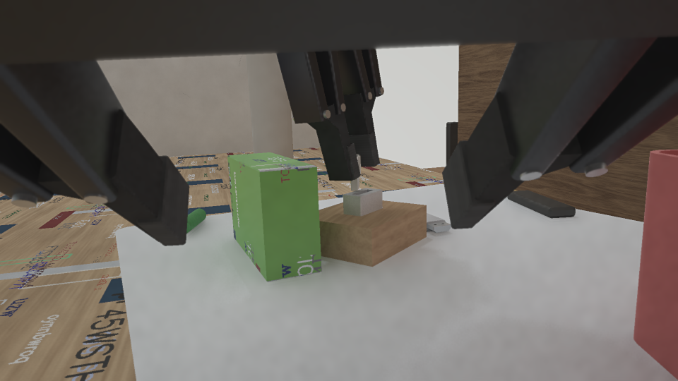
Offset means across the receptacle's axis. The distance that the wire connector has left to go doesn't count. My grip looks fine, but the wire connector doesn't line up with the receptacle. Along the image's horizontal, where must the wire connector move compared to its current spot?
To the right of it.

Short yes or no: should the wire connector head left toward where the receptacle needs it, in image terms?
No

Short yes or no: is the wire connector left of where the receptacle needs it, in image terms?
Yes
